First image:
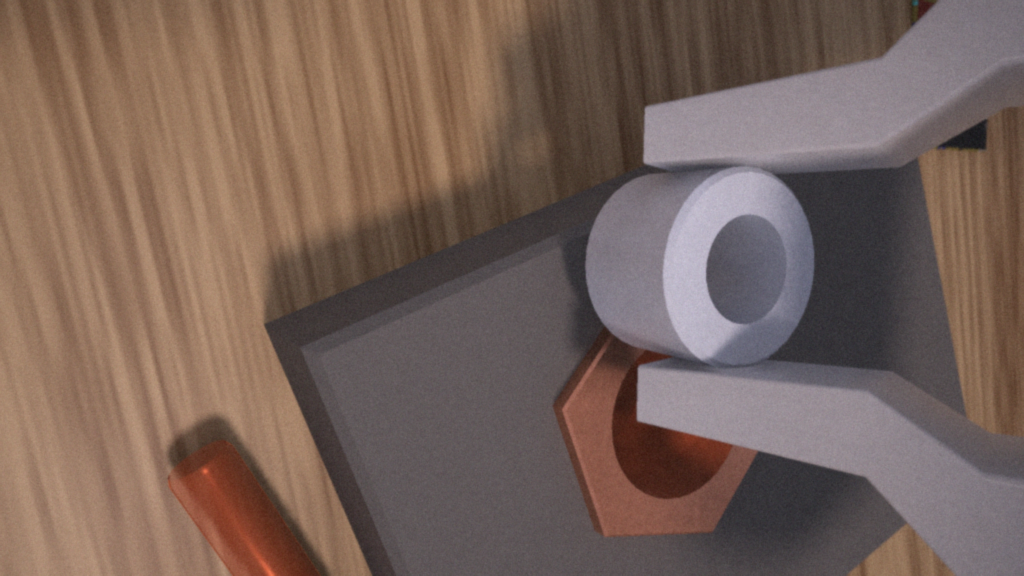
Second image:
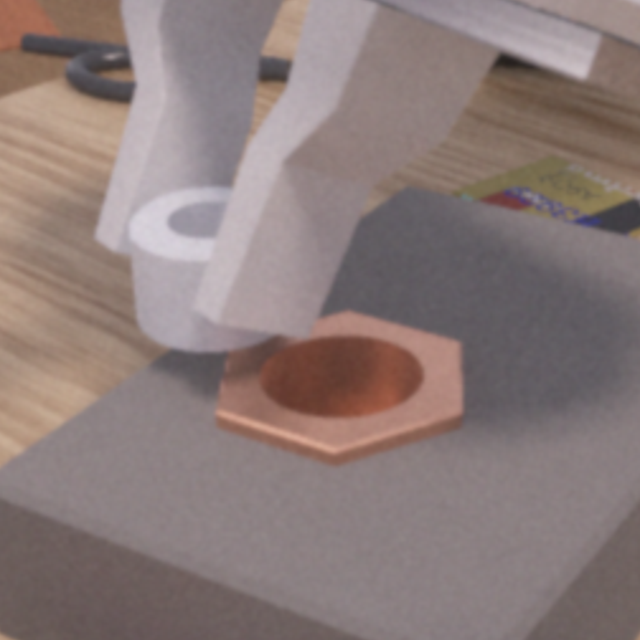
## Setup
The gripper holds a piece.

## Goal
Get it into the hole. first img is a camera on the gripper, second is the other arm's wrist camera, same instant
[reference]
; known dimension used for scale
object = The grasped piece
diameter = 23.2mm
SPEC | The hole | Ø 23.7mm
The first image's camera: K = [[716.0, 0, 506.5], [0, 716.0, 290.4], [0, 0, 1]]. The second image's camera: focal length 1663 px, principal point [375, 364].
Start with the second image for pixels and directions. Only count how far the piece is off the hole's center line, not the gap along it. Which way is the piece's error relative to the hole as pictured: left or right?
Left
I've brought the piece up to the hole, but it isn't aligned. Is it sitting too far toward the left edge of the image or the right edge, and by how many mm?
The left edge, 17.9 mm
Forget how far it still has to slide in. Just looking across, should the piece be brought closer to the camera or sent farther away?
closer
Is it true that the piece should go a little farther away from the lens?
No
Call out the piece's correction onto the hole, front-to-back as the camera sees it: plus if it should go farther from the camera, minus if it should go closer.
-14.9 mm
